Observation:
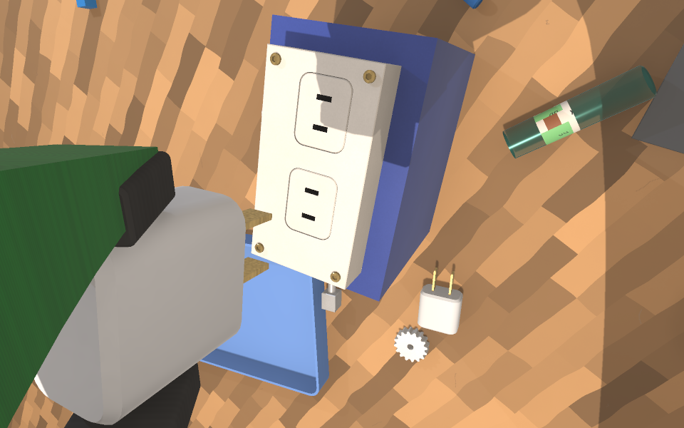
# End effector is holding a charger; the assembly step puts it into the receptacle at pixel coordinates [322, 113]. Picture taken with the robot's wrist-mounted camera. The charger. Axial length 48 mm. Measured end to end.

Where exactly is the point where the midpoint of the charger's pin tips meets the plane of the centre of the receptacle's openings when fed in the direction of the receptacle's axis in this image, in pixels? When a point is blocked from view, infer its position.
(375, 173)
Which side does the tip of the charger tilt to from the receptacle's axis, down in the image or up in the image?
down
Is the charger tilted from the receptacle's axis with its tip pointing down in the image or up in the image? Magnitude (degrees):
down, 4°
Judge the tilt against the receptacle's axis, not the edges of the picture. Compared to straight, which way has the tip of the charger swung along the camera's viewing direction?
Away from the camera
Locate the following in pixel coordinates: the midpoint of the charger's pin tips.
(260, 238)
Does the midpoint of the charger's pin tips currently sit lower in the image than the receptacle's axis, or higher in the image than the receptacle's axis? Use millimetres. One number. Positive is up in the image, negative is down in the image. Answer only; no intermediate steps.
-30.6
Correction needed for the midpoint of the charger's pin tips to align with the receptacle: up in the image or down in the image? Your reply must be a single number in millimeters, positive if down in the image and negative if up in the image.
-30.6
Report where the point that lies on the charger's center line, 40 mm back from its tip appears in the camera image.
(111, 305)
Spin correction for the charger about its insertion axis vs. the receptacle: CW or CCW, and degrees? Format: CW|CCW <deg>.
CW 5
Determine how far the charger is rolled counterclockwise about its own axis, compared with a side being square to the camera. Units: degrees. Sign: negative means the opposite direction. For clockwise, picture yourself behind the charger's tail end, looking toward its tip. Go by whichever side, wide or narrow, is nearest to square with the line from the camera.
-33
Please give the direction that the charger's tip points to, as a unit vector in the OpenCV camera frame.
[0.41, -0.21, 0.89]
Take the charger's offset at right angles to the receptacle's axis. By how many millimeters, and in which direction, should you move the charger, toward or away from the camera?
15.5 mm away from the camera
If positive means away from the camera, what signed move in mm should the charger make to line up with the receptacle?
+15.5 mm
